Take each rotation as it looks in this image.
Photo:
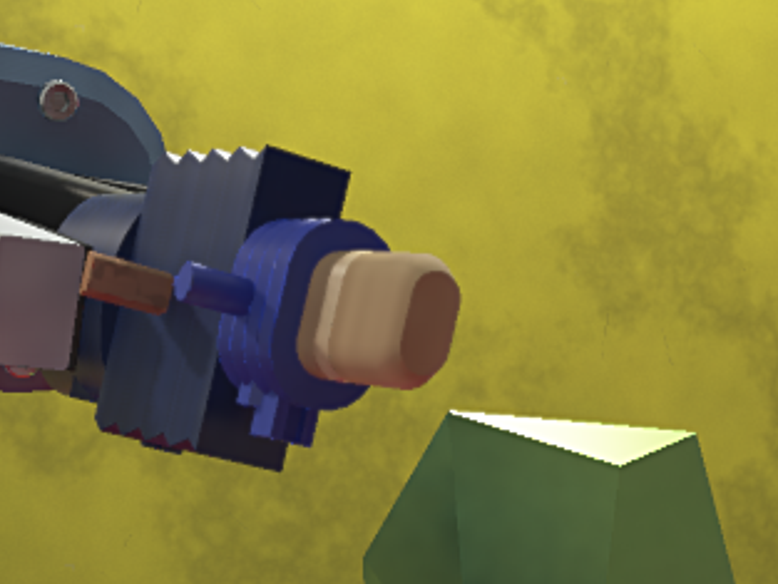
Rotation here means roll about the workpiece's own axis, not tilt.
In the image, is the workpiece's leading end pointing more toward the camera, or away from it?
Toward
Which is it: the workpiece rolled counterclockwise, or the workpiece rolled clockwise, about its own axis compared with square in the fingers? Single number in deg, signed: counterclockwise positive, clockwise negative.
-7.9
